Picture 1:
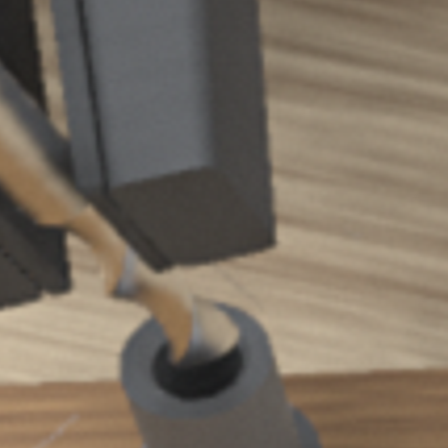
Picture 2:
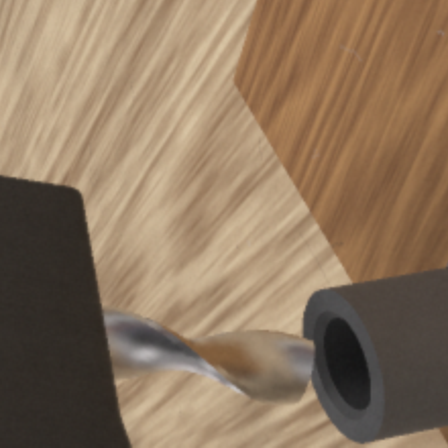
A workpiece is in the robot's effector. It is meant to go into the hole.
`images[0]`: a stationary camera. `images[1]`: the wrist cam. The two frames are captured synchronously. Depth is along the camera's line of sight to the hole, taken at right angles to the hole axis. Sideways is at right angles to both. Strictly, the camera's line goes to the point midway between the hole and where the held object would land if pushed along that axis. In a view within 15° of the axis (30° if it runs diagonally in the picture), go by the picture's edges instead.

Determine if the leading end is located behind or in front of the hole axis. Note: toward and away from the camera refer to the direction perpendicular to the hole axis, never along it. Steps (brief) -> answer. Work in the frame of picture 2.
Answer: Picture 2: leading end at (303, 371), hole at (340, 364)
Picture 1: leading end at (205, 346), hole at (195, 359)
Let g be the gap along the axis, d the offset away from picture 2's camera, and s the offset downward in picture 2
s ≈ 0.0 mm
In picture 2 it looks 3.7 mm out along the axis: 0.89 g + 0.46 d = 3.7
In picture 1 it looks 1.0 mm out along the axis: 0.62 g - 0.56 d + 0.55 s = 1.0
Solving: g = 3.2 mm, d = 1.8 mm
So: behind
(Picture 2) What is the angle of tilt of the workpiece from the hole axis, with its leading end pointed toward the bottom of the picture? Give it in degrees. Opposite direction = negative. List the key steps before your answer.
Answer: Leading end at (303, 371)
20 mm back along its center line: (111, 343)
If it were straight, that would be at (117, 407)
The difference has a component of 63.8 px toward the top of the picture
At about 10.93 px/mm, that's 63.8 / 10.93 = 5.8 mm
Its back end leans asin(5.8 / 20) = 17° that way, so its leading end points toward the bottom of the picture
So: 17
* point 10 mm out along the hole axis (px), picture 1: (175, 298)
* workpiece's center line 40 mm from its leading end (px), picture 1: (49, 181)
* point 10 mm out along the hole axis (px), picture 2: (249, 382)
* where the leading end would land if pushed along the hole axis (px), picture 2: (332, 366)
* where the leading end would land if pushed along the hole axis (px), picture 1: (211, 365)
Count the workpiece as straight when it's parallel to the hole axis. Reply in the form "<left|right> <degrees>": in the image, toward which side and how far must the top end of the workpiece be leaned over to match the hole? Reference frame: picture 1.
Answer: right 12
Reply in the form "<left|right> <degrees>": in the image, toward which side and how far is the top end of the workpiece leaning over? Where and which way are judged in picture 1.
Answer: left 12
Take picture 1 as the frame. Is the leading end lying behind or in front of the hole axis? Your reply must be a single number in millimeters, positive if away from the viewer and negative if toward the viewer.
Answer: -1.3
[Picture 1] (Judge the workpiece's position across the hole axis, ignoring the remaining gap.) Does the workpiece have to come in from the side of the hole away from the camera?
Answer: No
